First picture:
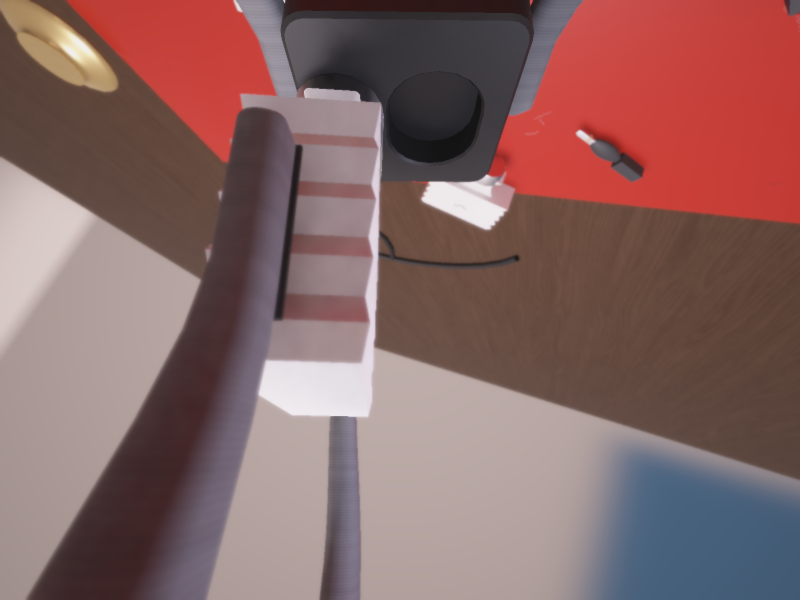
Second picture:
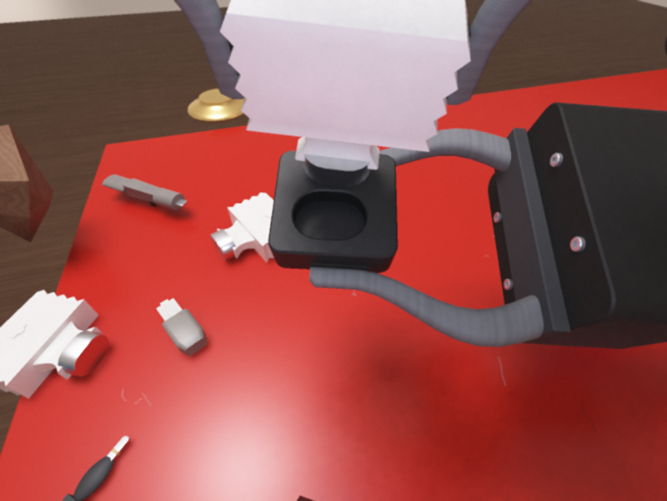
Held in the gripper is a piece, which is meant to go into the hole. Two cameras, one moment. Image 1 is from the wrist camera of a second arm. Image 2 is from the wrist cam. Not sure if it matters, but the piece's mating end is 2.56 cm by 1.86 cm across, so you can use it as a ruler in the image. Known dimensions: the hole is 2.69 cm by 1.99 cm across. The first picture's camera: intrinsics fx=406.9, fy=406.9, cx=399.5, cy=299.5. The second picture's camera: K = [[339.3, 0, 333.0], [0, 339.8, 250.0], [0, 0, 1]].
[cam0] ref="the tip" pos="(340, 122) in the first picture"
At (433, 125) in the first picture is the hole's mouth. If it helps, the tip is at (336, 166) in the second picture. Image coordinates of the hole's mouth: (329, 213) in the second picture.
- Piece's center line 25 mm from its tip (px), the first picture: (331, 220)
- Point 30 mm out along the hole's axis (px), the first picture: (435, 246)
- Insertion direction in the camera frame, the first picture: [0.02, -0.94, 0.33]
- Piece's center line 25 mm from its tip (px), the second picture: (340, 117)
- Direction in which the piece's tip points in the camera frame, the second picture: [-0.04, 0.40, 0.92]
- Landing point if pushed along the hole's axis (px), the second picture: (336, 168)
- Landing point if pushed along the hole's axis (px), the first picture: (341, 119)
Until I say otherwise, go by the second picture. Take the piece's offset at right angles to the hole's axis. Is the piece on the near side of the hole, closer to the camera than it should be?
No
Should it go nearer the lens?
Yes
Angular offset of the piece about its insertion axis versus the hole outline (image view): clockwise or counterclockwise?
clockwise
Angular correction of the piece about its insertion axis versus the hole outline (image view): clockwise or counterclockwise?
counterclockwise
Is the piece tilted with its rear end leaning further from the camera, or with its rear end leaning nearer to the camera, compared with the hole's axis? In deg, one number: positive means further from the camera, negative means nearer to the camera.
0
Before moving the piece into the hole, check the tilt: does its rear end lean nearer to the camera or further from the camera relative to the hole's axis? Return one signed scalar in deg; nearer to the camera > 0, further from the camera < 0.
0
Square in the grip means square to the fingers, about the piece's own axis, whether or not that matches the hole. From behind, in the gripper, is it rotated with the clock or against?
with
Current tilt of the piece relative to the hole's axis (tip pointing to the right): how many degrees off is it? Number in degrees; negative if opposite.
-3
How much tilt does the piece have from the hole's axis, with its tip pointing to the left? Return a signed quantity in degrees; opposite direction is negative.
3
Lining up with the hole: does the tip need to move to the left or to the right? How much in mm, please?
2.6 mm left
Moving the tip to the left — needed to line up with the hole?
Yes
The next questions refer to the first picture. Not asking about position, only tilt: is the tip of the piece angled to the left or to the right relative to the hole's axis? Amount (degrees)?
0°
